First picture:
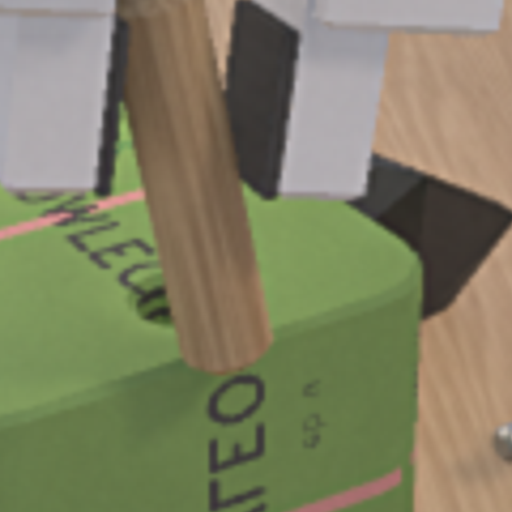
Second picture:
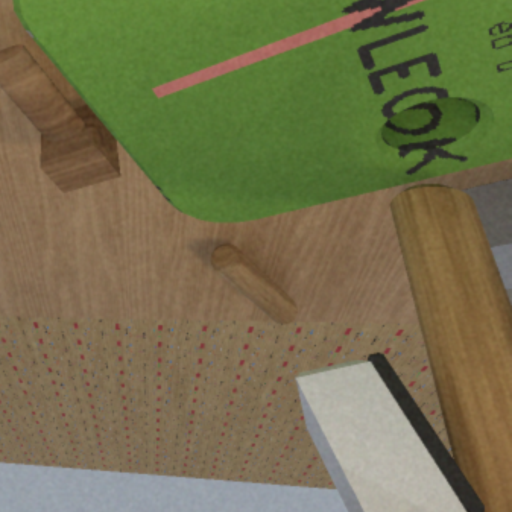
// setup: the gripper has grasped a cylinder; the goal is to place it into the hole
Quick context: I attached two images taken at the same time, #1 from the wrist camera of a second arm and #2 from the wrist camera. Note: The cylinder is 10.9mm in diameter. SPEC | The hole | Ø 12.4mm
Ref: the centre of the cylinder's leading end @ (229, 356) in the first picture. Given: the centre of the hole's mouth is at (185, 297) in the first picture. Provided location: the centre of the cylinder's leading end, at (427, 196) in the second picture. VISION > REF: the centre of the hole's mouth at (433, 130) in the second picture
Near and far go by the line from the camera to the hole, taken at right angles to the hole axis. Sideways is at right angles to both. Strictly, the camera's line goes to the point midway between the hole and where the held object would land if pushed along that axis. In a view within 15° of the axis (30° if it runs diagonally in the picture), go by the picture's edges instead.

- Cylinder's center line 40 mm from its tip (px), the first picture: (162, 50)
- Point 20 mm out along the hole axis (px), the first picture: (181, 150)
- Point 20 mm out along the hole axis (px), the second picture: (509, 252)
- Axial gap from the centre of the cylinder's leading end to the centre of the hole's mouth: 1 mm
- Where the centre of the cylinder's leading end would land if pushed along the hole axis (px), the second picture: (425, 192)
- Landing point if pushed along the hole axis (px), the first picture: (229, 361)

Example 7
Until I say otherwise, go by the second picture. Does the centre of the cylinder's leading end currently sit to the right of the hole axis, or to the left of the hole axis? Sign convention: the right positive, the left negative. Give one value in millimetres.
-5

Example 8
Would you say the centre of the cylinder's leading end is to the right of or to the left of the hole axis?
Left

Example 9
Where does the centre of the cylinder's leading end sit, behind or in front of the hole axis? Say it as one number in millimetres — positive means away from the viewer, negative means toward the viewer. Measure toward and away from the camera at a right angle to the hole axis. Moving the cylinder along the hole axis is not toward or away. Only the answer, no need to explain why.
16

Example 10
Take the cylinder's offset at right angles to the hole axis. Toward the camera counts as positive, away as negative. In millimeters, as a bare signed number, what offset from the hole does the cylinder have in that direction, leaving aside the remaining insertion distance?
-16

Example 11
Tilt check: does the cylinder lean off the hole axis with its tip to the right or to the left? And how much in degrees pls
Right, 9°

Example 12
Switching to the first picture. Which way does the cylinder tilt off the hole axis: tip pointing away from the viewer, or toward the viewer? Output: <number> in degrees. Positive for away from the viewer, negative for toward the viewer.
3

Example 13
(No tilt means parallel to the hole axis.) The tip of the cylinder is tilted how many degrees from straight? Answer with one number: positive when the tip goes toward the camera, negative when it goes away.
-3°
